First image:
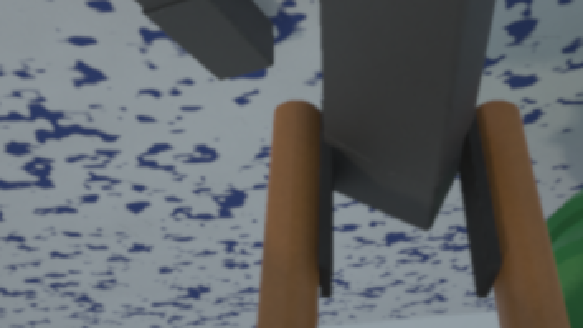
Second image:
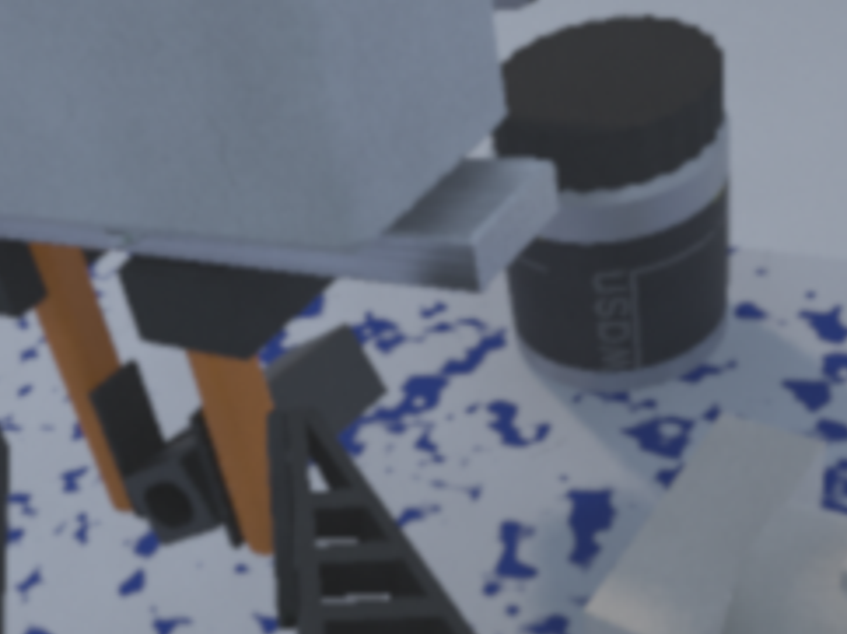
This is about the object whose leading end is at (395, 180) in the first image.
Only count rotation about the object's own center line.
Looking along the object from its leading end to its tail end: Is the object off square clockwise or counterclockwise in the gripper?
counterclockwise
